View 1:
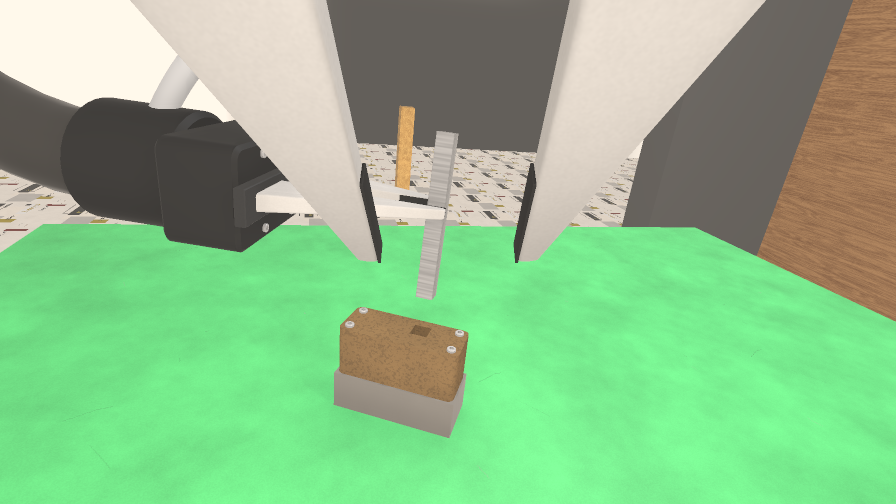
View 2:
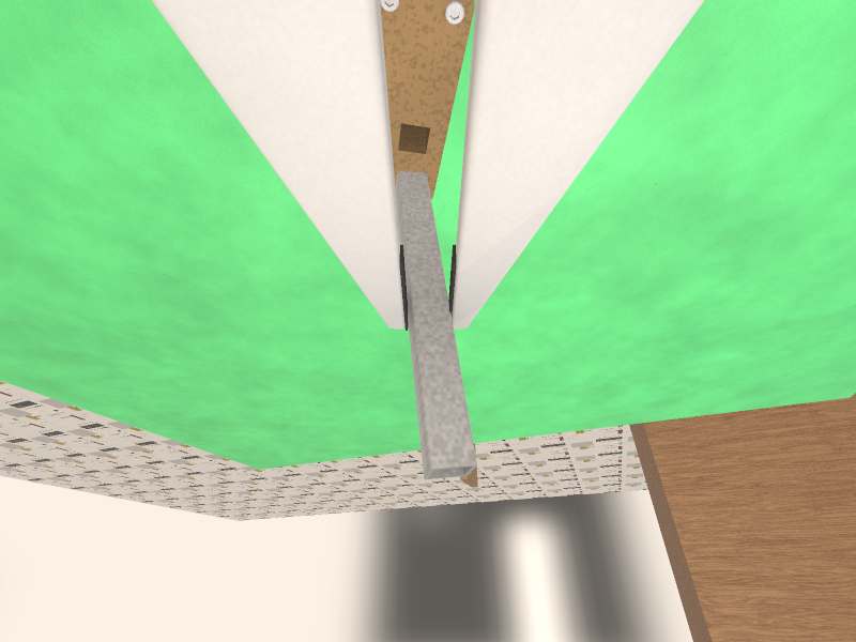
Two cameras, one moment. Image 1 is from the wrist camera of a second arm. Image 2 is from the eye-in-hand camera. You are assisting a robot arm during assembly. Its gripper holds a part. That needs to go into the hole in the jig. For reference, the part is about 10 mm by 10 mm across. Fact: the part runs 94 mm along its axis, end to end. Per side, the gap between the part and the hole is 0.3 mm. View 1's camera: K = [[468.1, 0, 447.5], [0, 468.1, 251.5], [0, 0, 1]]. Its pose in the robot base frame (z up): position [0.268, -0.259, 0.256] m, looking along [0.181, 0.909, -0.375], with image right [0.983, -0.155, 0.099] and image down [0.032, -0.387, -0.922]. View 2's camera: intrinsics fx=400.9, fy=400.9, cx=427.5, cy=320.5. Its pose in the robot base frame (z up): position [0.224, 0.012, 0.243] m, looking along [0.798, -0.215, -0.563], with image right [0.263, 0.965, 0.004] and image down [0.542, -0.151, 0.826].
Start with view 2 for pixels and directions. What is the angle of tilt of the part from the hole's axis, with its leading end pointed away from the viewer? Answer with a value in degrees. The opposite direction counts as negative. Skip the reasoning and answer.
-1.2
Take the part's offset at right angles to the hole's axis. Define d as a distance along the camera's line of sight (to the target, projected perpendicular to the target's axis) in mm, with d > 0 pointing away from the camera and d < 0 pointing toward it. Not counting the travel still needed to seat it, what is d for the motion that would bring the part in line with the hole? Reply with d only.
-1.3
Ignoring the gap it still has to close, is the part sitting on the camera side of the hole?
No
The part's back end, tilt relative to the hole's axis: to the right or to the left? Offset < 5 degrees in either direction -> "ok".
right
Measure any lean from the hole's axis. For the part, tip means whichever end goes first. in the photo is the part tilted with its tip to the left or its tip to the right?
left
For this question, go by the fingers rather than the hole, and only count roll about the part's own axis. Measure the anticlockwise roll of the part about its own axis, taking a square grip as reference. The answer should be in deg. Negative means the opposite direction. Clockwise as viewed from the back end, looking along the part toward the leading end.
-8.4
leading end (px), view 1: (425, 295)
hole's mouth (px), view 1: (420, 330)
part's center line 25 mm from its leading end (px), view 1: (431, 255)
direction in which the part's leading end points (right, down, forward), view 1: [-0.14, 0.95, 0.27]
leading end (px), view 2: (410, 184)
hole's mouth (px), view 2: (413, 139)
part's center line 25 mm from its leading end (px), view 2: (417, 237)
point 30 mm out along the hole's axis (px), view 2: (412, 191)
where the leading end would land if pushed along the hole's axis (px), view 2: (411, 142)
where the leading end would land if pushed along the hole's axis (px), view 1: (422, 331)
